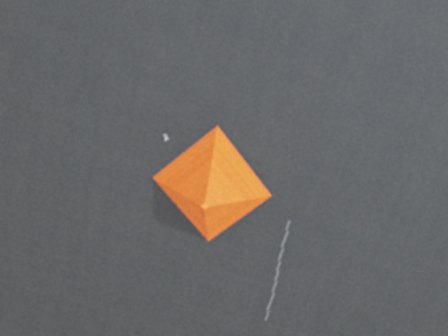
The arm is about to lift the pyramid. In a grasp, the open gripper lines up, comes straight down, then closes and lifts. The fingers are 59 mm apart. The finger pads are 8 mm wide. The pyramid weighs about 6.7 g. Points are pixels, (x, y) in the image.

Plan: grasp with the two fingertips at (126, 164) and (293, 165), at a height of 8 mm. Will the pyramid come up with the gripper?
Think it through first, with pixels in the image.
Way in: clear.
The fingers overlap it by 7 mm from their tips.
They meet a corner or a slope.
That's too steep for friction to hold.
Answer: No
